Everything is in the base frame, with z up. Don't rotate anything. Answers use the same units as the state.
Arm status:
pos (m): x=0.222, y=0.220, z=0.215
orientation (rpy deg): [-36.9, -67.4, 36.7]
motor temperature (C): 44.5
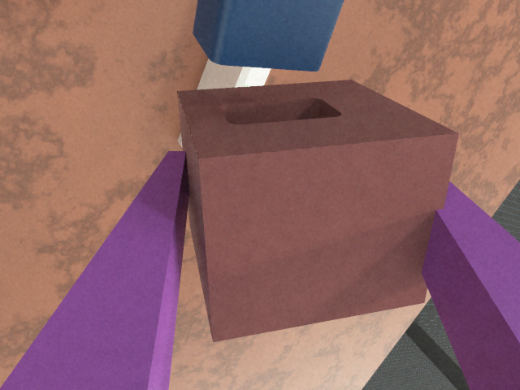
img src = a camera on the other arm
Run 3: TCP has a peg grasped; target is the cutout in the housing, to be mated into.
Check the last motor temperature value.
44.5 C
